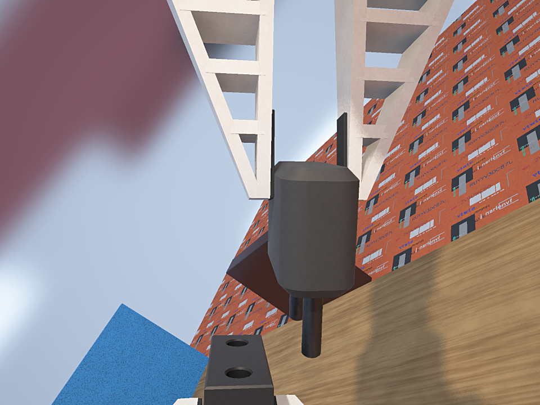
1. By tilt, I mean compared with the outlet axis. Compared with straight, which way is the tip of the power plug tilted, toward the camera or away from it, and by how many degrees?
Away from the camera, 8.9°
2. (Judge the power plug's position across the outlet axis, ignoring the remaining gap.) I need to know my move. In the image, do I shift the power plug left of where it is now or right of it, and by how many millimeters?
Left of it, 15.6 mm
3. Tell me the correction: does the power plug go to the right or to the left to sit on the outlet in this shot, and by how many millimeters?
To the left, 15.6 millimeters
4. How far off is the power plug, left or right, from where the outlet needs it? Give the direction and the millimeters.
15.6 mm right
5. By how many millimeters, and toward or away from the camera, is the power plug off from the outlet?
4.3 mm away from the camera.
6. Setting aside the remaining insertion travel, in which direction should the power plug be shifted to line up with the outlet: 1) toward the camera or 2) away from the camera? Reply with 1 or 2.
1
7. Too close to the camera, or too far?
Too far.
